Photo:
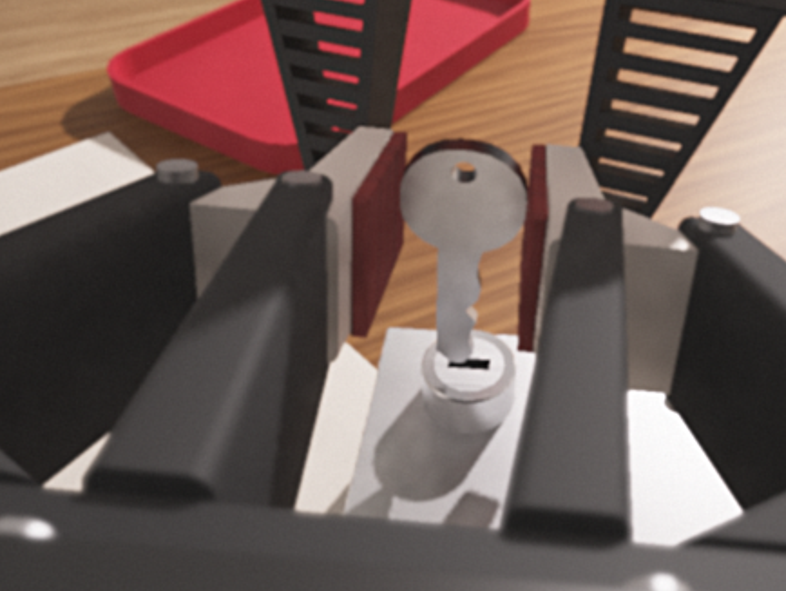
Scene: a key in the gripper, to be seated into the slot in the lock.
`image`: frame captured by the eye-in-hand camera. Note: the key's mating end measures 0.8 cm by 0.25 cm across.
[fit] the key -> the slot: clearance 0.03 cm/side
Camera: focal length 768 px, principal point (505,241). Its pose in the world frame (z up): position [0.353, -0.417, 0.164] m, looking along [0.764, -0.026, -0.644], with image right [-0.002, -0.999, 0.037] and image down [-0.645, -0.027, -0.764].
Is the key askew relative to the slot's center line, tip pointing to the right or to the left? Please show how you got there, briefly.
Tip at (456,357)
30 mm back along its center line: (462,239)
If it were straight, that would be at (456,239)
The difference has a component of 6.0 px to the right
At about 5.88 px/mm, that's 6.0 / 5.88 = 1.0 mm
Its rear end leans asin(1.0 / 30) = 2° that way, so its tip points to the left
So: left

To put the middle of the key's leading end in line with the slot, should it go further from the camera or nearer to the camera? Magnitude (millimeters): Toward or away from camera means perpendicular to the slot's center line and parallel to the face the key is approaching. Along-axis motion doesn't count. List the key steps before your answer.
Tip at (456,357), slot at (469,363)
Gap along the axis ≈ 3.7 mm
Pushed straight in, it lands at (456,369)
Its miss has a component of 6.1 px nearer to the camera
Scale that way ≈ 3.86 px/mm
Offset = 6.1 / 3.86 = 1.6 mm
So: further, 1.6 mm

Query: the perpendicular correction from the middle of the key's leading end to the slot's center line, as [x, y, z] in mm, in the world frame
[1.7, -2.4, 0.0]

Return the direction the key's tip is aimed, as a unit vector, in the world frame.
[0.00, 0.03, -1.00]

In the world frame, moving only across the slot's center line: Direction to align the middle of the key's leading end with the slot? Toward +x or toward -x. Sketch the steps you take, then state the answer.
Move to the right ≈ 2.4 mm, along [0.04, -1.00, 0.00]
Move further from the camera ≈ 1.6 mm, along [1.00, 0.04, 0.00]
x: 2.4 × 0.04 + 1.6 × 1.0 = 1.7 mm
So: +x

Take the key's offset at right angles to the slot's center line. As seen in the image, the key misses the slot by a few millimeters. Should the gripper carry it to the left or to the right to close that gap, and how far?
To the right, 2.4 mm

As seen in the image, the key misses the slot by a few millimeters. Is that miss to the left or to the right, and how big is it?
To the left, 2.4 mm

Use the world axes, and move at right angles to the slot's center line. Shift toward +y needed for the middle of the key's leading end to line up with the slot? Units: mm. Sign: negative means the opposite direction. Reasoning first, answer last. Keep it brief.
Move to the right ≈ 2.4 mm, along [0.04, -1.00, 0.00]
Move further from the camera ≈ 1.6 mm, along [1.00, 0.04, 0.00]
y: 2.4 × -1.0 + 1.6 × 0.04 = -2.3 mm
So: -2.3

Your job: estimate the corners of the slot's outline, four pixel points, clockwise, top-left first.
(448,356), (490,359), (489,370), (447,367)

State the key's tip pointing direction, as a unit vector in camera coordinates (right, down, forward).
[-0.07, 0.76, 0.64]
